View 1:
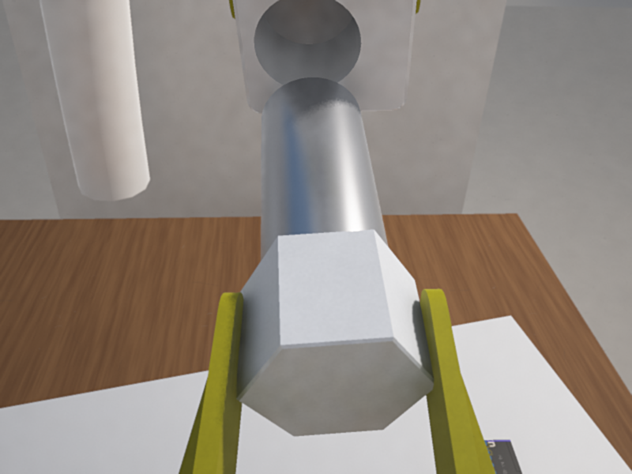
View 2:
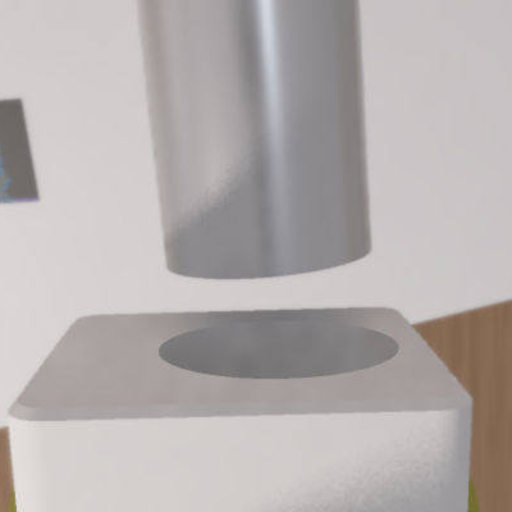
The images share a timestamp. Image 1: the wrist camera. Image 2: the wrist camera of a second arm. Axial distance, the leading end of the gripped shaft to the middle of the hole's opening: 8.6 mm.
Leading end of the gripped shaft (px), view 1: (311, 121)
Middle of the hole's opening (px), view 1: (307, 45)
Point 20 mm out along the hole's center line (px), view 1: (306, 85)
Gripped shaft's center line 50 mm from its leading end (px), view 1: (323, 240)
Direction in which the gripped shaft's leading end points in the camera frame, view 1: [-0.06, -0.71, 0.70]
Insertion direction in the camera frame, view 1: [0.00, -0.74, 0.67]
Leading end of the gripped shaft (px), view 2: (268, 255)
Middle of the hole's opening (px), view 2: (278, 346)
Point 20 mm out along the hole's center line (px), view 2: (275, 187)
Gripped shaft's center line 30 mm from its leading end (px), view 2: (250, 38)
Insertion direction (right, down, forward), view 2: [0.03, 0.96, 0.27]
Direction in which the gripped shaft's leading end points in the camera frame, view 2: [0.09, 0.94, 0.32]
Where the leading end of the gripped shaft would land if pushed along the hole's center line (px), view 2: (269, 313)
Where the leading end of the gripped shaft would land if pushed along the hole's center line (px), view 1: (311, 104)
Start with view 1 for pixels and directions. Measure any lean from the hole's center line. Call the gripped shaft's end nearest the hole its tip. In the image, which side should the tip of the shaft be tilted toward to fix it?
Right
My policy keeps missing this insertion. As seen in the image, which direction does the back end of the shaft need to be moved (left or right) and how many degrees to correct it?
Left, 4 degrees
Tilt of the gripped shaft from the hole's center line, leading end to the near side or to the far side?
Far side
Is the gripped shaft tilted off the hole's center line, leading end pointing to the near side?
No
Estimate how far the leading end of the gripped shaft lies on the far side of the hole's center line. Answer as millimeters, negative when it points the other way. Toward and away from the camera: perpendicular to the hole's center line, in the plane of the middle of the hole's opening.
+20.5
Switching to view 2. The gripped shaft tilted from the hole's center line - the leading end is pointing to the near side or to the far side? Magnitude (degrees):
Far side, 3 degrees
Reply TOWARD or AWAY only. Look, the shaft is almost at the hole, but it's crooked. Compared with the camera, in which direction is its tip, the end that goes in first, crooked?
AWAY
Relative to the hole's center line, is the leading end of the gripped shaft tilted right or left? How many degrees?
Right, 4 degrees
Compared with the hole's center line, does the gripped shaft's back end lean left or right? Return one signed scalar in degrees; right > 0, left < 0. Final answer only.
-4
